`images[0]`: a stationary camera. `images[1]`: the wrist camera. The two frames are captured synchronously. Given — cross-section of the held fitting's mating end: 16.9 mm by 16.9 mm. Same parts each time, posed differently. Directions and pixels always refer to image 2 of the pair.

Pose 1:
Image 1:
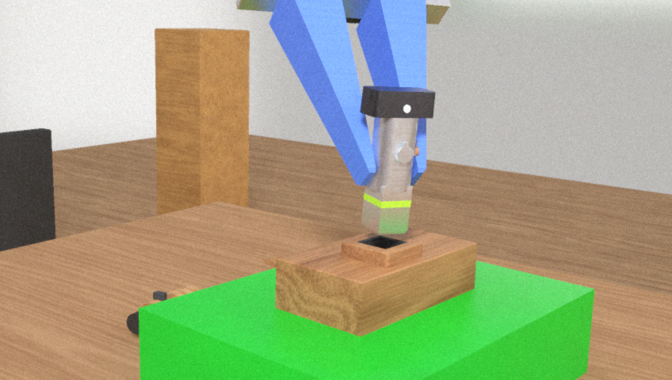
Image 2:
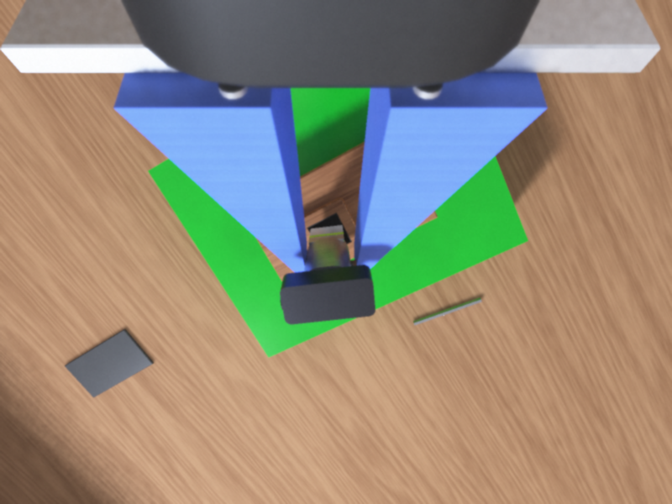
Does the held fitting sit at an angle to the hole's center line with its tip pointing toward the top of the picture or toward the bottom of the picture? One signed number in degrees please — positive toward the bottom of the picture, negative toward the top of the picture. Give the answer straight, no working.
-3
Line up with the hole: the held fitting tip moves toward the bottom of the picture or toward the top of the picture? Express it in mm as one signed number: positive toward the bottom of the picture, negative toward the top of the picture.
-1.7
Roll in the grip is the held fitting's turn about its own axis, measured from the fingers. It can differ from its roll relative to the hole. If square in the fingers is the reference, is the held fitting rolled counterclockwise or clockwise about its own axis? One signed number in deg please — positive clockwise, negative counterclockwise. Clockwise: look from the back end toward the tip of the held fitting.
-7
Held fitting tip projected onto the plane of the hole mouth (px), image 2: (329, 237)

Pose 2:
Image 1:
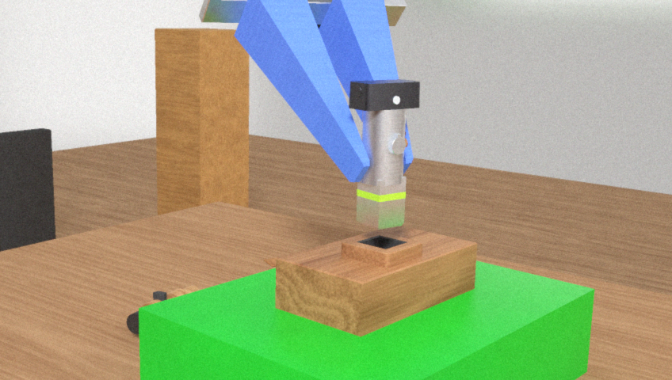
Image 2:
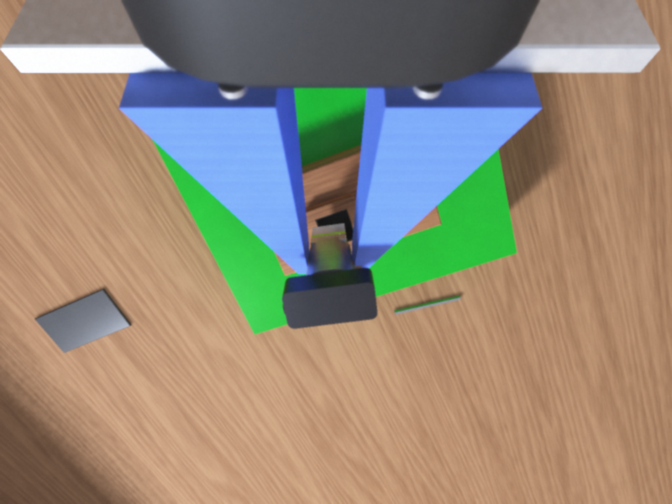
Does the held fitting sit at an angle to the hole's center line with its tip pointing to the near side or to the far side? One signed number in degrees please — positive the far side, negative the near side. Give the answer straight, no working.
0
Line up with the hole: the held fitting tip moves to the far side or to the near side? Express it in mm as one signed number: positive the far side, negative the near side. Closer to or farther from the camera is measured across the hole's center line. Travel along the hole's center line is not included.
-2.2
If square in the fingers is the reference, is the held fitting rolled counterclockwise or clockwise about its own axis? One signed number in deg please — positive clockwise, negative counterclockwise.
-8
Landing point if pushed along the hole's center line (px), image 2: (330, 233)
